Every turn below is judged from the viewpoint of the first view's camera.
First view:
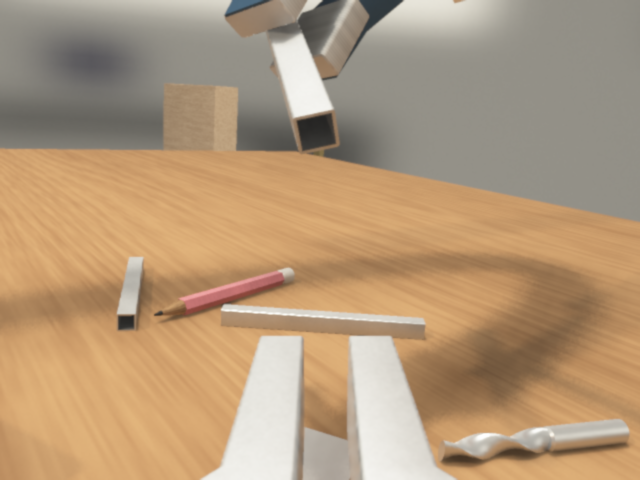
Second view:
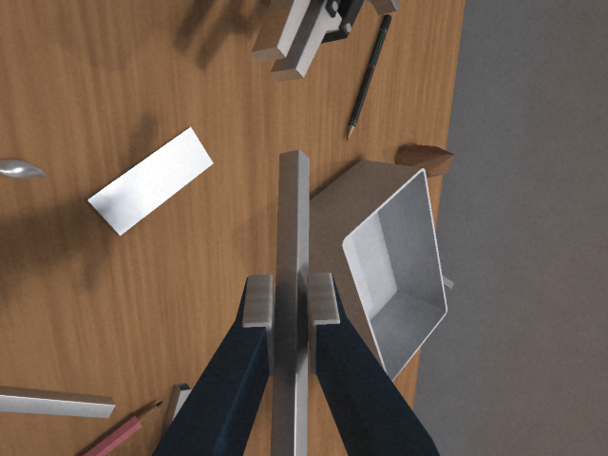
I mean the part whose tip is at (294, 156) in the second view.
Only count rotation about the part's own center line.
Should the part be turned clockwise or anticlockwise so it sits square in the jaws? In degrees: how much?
Anticlockwise, 29°

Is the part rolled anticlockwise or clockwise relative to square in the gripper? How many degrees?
Clockwise, 29°

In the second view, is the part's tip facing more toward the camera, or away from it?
Away
